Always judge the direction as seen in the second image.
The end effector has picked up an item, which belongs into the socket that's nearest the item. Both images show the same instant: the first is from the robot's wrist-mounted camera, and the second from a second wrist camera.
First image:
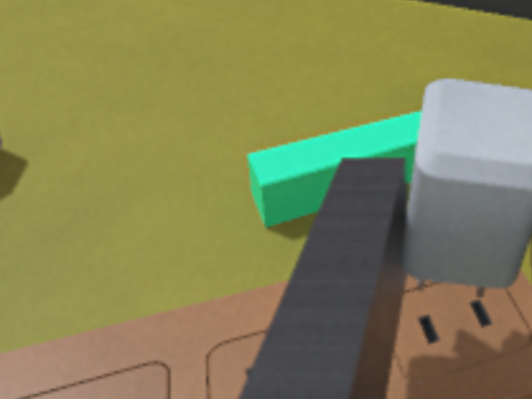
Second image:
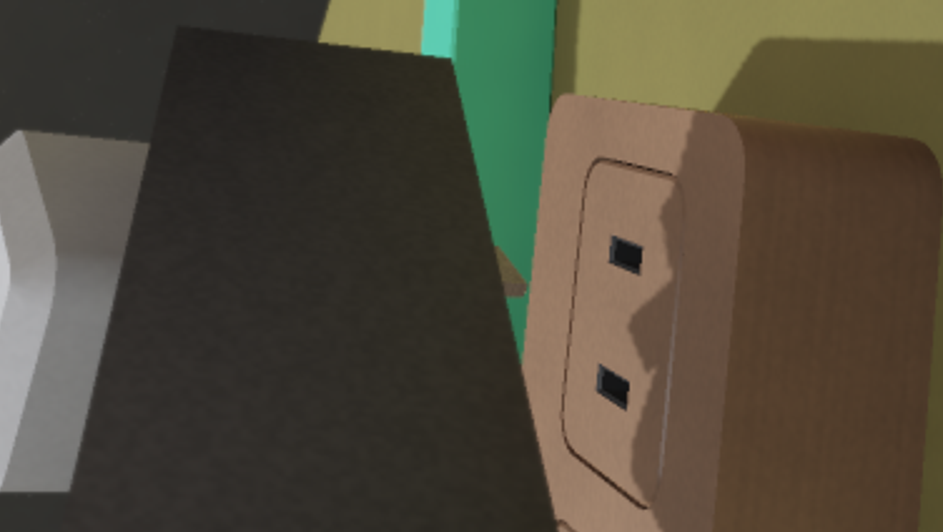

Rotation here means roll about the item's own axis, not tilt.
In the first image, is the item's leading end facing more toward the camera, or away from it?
Away
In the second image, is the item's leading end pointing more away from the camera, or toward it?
Away
